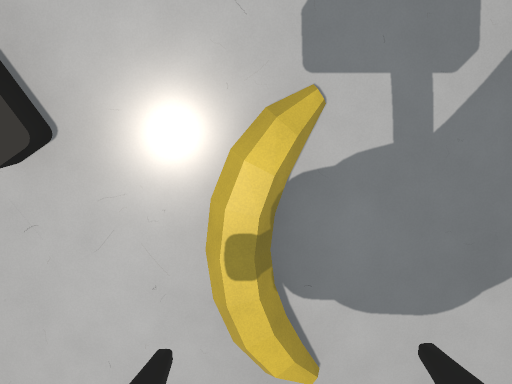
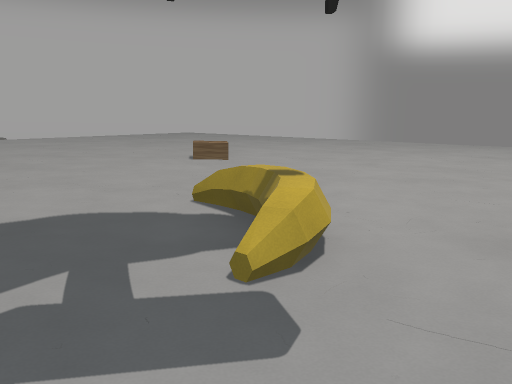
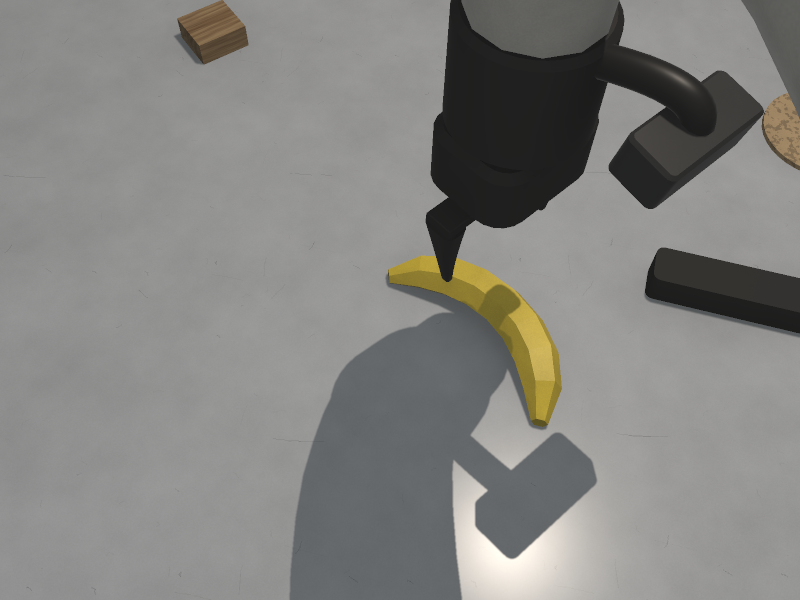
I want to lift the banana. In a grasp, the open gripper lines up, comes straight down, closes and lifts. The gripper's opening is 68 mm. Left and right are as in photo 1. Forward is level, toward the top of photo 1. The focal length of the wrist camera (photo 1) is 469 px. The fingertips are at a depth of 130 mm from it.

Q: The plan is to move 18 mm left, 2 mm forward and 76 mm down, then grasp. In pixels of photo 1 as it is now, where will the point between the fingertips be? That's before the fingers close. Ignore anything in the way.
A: (238, 255)

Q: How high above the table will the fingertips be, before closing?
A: 22 mm

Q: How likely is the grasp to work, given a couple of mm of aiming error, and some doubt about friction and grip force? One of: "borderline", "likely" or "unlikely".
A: borderline

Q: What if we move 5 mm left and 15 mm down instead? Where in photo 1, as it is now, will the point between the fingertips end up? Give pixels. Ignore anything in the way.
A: (276, 327)

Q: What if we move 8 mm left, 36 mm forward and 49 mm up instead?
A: (273, 311)

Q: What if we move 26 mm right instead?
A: (389, 352)

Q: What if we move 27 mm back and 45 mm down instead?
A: (284, 356)

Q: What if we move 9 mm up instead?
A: (298, 372)

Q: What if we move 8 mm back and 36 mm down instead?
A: (286, 318)
